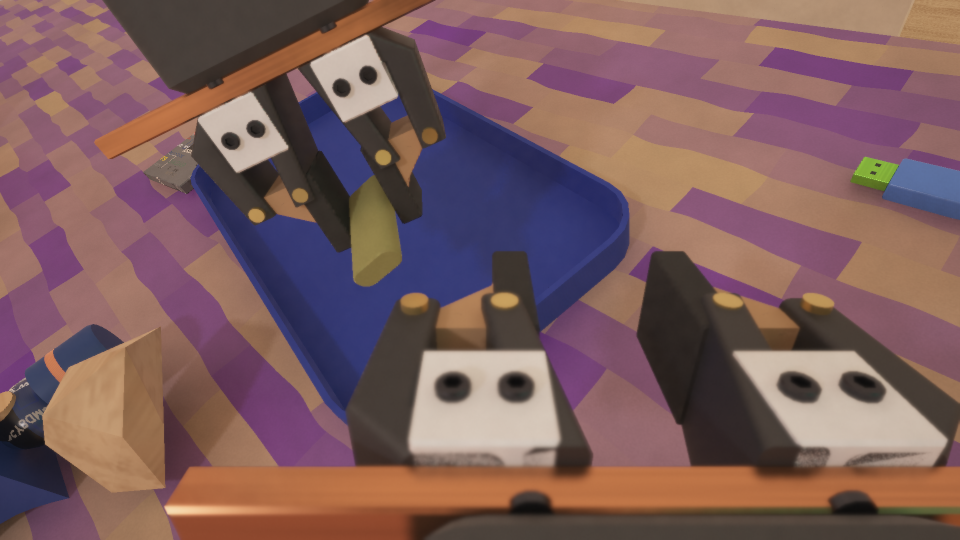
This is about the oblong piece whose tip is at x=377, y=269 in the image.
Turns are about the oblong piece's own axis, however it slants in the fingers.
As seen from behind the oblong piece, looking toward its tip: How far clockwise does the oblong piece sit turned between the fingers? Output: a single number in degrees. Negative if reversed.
20
